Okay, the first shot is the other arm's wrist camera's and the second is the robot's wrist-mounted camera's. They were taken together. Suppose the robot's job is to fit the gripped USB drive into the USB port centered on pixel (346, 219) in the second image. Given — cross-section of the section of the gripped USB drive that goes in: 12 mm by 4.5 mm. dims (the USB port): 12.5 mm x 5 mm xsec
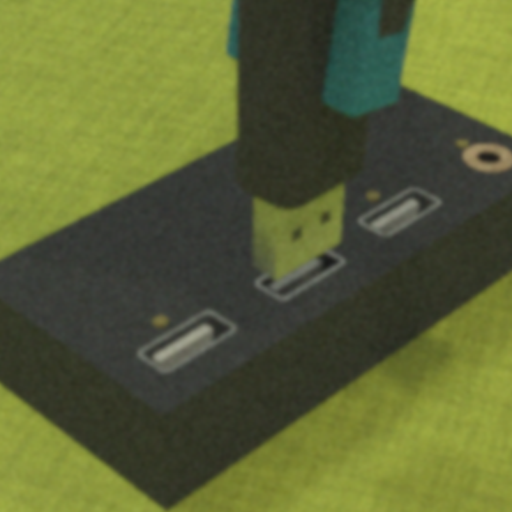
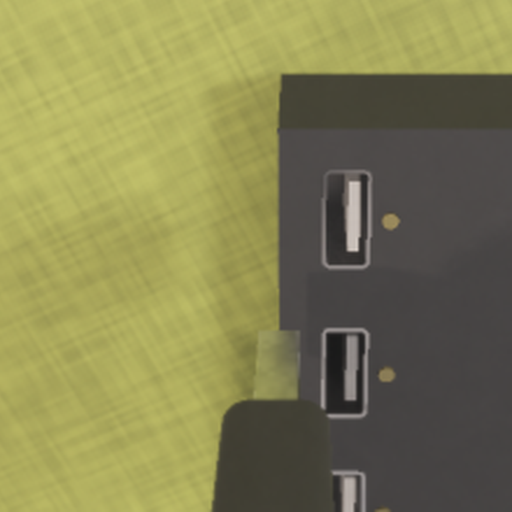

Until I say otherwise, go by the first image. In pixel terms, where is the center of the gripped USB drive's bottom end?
[296, 254]
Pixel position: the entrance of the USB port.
[187, 341]
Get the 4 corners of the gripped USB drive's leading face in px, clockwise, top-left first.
[251, 266], [315, 228], [340, 243], [277, 281]
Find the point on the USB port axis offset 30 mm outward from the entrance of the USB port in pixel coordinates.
[184, 147]
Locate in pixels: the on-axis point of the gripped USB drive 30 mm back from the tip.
[306, 43]
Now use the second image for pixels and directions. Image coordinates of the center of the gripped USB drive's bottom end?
[279, 375]
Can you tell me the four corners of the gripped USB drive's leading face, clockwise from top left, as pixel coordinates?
[258, 328], [299, 328], [299, 420], [259, 420]
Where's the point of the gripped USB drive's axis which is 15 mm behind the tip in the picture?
[275, 488]
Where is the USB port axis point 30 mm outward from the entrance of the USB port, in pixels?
[363, 403]
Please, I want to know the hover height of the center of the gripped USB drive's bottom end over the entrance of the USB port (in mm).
12.3 mm
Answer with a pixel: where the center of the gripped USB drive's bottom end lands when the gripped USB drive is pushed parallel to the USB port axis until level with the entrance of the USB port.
[282, 304]
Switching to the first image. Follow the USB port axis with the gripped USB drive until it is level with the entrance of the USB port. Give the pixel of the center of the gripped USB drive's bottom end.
[293, 328]
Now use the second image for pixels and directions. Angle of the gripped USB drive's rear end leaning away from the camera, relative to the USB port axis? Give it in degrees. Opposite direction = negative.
0
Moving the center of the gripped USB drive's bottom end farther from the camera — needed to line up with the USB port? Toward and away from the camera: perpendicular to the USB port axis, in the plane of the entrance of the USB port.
No
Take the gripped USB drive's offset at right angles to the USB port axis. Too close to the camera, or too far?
Too far.
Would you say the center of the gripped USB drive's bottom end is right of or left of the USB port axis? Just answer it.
Left
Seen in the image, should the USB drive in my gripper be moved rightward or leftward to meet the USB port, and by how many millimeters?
Rightward, 8.2 mm
